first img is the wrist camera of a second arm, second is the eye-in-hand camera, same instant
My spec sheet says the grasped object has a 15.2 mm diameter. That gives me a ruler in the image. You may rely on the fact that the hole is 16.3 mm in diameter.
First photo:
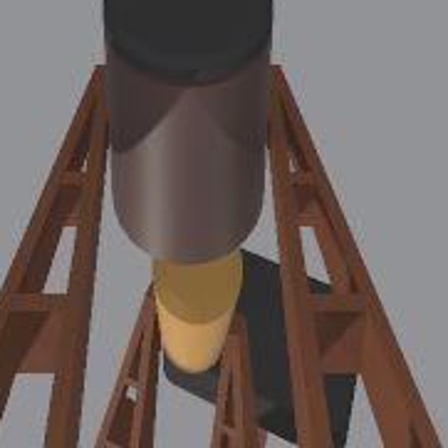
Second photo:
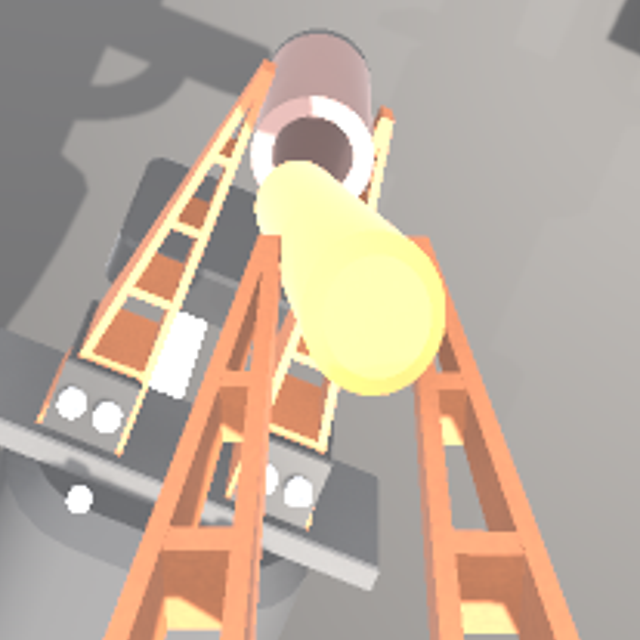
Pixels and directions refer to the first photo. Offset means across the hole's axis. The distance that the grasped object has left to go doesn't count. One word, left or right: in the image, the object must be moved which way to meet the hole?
left

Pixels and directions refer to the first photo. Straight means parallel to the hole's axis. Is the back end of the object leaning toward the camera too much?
No

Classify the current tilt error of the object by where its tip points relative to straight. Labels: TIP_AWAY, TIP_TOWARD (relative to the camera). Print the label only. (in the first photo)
TIP_TOWARD

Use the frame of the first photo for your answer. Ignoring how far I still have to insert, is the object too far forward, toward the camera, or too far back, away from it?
It's too far forward.

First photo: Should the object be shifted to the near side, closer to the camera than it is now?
No

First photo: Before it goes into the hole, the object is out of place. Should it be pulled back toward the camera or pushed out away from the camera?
Pushed out
